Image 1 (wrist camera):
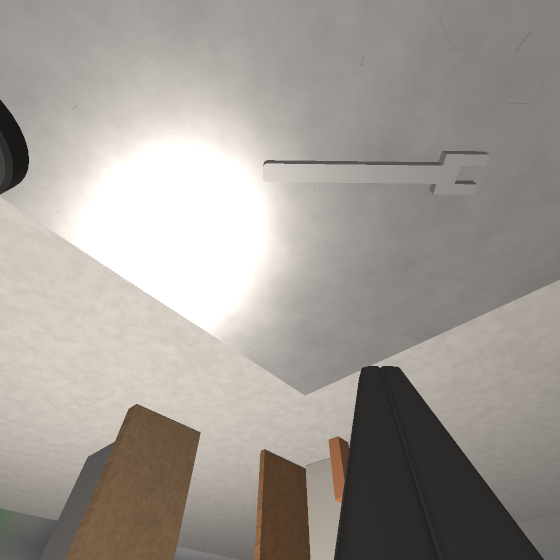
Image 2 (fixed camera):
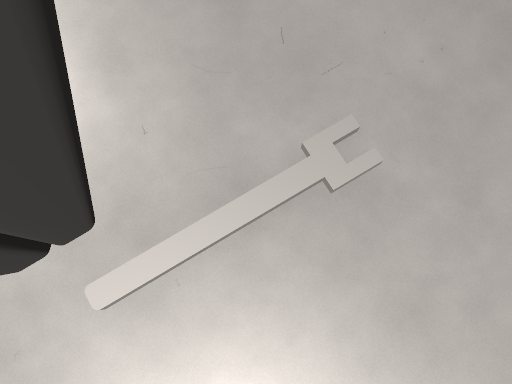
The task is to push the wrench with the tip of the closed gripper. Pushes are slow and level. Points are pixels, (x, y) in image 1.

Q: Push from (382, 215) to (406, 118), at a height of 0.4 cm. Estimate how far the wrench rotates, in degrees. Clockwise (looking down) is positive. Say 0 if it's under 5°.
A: -27
